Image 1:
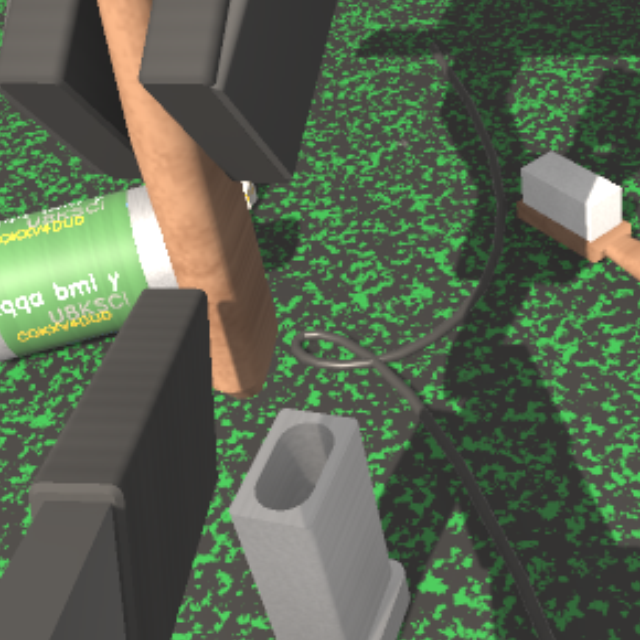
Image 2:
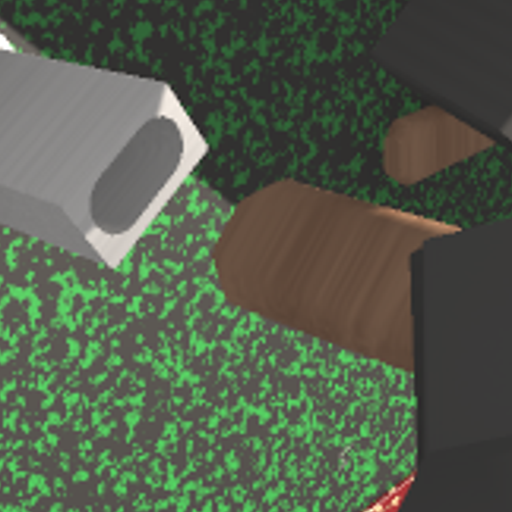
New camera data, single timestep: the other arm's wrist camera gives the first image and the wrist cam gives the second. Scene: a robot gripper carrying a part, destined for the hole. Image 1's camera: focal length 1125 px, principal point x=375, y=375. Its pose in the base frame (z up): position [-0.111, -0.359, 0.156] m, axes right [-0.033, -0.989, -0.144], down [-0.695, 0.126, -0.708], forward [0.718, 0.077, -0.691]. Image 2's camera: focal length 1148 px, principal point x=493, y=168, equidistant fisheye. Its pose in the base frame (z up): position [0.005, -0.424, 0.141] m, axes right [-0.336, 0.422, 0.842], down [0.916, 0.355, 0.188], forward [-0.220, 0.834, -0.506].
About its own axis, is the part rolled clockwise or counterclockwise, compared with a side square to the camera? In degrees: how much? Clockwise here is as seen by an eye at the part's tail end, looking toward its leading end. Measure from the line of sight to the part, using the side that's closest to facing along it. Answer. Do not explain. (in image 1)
24 degrees clockwise
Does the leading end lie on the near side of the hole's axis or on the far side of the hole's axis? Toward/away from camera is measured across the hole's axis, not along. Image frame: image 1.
far side
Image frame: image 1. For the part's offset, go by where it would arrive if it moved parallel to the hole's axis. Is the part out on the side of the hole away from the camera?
Yes
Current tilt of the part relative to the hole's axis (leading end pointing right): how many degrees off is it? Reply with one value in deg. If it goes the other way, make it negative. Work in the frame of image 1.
-1
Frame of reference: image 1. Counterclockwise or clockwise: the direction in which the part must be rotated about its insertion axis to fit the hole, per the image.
clockwise
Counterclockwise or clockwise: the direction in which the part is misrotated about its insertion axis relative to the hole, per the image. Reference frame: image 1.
counterclockwise
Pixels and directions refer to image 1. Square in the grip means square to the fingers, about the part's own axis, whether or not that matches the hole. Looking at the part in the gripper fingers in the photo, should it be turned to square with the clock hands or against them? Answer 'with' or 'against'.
with
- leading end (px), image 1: x=250, y=374
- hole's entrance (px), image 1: x=295, y=464
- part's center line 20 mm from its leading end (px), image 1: x=214, y=249
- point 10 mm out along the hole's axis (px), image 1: x=280, y=414
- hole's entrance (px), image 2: x=137, y=175
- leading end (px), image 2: x=237, y=233
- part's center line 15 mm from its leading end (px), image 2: x=342, y=269
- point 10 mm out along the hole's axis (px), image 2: x=196, y=192
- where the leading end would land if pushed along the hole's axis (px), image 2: x=144, y=204
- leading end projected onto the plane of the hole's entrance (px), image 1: x=275, y=452
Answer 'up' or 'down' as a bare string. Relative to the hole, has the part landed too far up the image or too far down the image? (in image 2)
down
